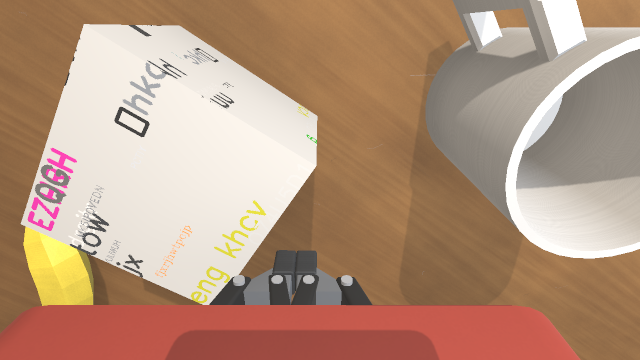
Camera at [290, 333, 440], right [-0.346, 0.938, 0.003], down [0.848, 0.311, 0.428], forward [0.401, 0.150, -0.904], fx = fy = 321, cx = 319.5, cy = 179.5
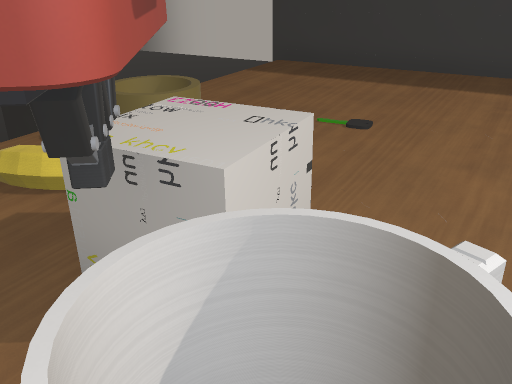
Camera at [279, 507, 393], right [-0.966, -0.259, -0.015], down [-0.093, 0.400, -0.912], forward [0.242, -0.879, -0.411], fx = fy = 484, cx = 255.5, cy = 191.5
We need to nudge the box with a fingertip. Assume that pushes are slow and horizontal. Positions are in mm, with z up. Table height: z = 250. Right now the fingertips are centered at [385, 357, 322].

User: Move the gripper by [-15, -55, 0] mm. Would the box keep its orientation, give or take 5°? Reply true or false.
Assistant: true
